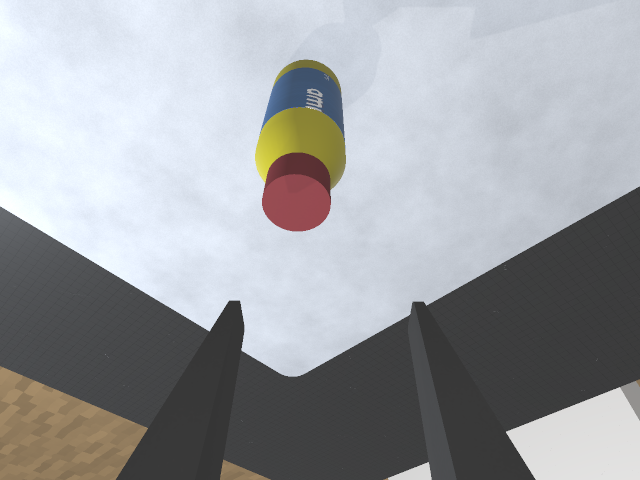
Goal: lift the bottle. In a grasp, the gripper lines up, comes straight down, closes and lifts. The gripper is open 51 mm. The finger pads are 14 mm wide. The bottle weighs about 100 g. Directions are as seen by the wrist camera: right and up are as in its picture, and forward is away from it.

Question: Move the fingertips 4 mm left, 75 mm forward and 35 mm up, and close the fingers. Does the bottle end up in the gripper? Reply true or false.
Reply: false
